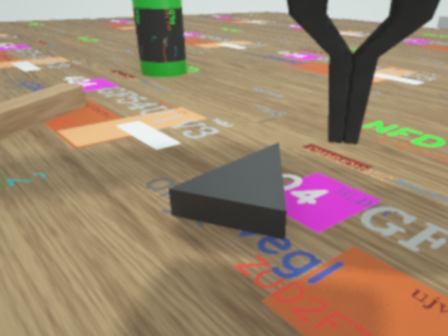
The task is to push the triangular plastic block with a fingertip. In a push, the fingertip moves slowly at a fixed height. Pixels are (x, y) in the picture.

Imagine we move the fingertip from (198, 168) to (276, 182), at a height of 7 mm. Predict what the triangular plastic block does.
It slides, and turns clockwise by about 40° (seen from above).
